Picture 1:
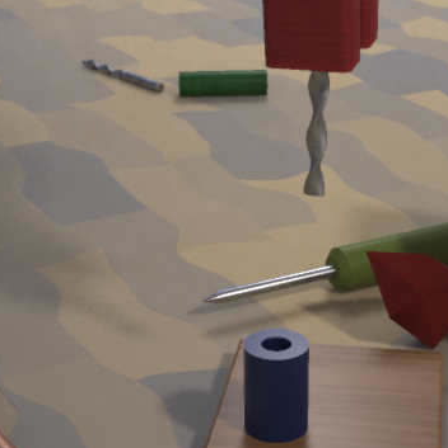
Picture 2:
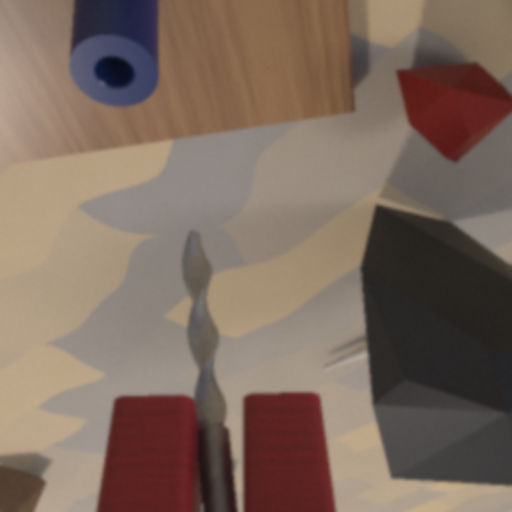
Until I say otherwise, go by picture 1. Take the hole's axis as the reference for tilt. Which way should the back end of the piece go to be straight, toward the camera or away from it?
Toward the camera, by 3°.
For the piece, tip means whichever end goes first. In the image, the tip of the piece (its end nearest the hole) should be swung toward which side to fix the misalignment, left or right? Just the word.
right
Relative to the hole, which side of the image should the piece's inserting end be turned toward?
Right
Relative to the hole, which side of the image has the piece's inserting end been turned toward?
Left
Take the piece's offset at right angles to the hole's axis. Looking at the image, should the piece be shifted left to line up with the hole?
Yes
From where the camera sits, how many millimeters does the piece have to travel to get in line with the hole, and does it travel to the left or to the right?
7.2 mm, to the left
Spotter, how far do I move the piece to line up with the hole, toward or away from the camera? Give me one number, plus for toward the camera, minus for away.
+9.3 mm
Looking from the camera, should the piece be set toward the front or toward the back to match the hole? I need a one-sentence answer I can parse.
It should be set toward the front.
